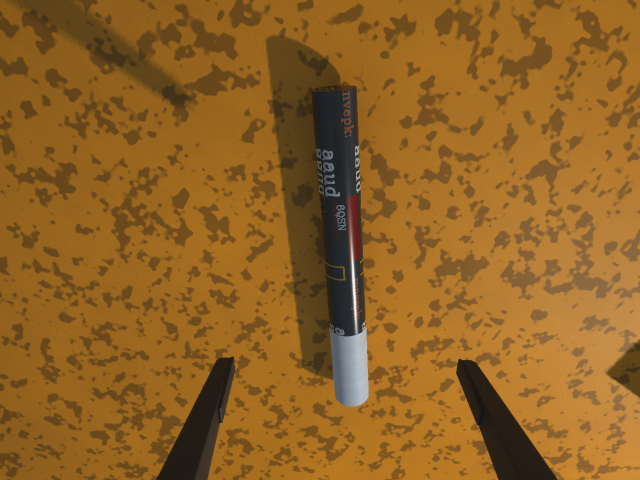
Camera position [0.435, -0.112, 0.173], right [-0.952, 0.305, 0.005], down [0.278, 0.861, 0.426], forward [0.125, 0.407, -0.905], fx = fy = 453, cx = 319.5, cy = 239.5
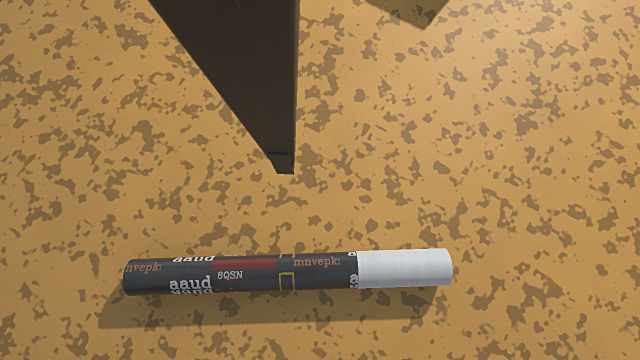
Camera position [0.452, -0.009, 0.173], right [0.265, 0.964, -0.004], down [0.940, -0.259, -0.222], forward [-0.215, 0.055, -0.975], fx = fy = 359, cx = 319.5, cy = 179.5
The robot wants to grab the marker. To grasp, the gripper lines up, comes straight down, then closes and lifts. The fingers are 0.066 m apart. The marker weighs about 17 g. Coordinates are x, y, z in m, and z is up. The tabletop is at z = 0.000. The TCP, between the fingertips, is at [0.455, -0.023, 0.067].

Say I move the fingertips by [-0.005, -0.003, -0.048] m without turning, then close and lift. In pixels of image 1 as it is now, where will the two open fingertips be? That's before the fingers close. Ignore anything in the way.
[264, 270] and [434, 272]

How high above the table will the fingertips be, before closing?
0.020 m

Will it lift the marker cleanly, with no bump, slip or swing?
No.

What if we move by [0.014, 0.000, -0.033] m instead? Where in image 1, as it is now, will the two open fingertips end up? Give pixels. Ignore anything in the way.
[213, 311] and [393, 313]

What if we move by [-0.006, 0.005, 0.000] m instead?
[258, 371] and [478, 373]
